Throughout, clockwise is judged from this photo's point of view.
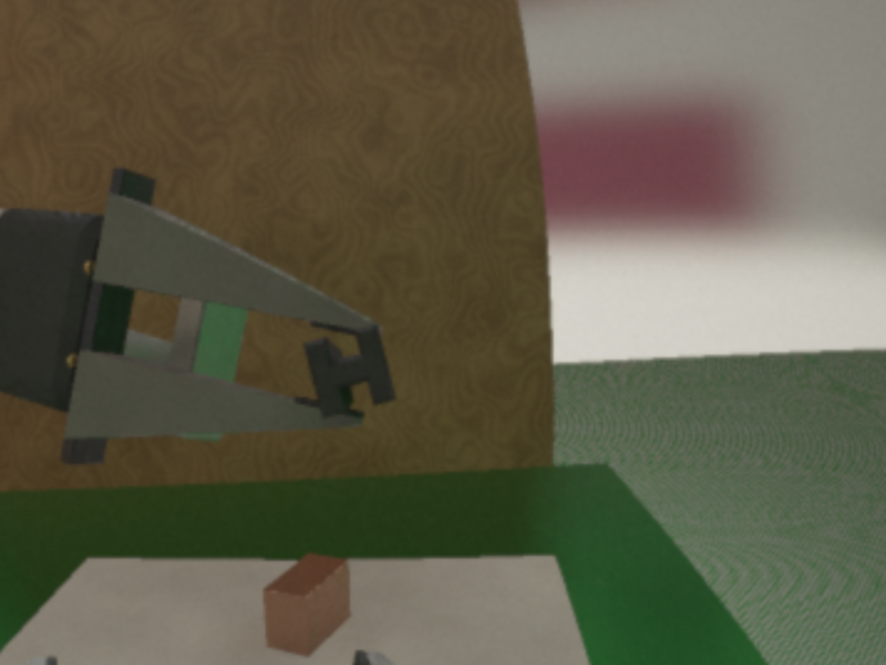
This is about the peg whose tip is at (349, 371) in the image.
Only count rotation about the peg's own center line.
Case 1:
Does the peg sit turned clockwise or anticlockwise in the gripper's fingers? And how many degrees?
27 degrees anticlockwise
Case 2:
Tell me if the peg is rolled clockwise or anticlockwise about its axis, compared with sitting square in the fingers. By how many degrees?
27 degrees anticlockwise
